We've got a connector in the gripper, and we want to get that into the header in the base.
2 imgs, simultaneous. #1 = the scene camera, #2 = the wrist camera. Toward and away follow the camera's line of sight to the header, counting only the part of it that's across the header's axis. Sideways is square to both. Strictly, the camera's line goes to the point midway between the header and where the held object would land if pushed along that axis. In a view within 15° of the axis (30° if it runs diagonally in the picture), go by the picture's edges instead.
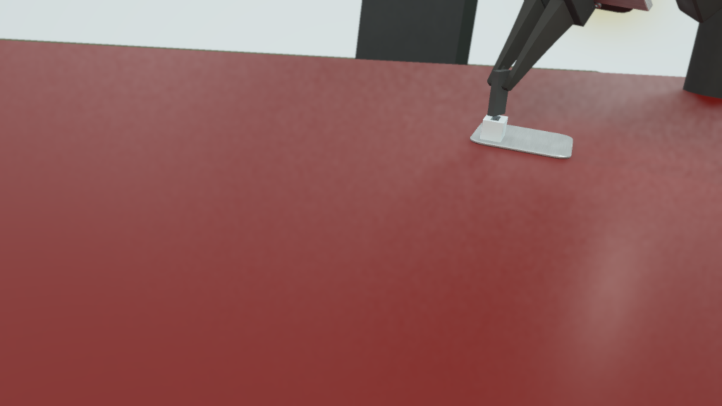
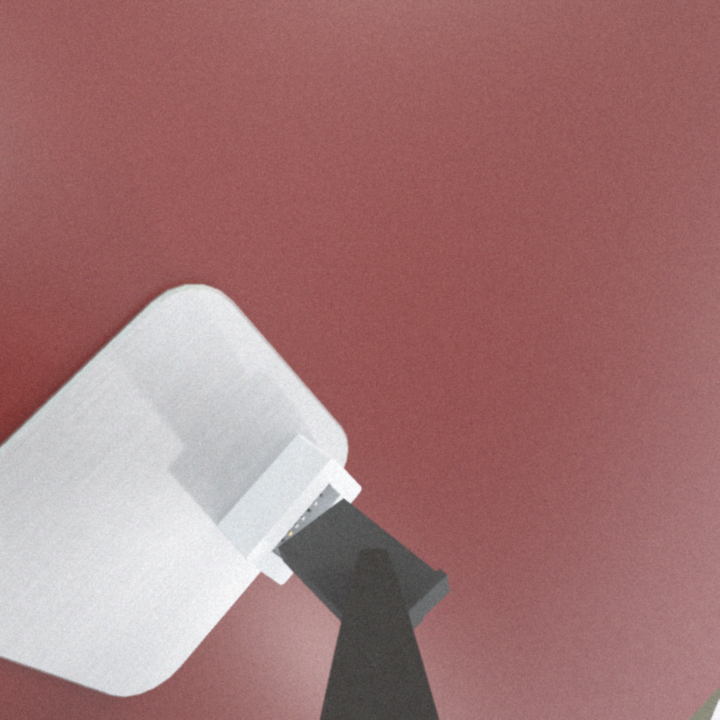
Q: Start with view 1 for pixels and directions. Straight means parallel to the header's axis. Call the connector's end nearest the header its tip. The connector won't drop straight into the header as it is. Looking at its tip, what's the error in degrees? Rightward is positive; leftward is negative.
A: +2°
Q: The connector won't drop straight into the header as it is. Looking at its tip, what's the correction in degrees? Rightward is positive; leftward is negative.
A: -2°
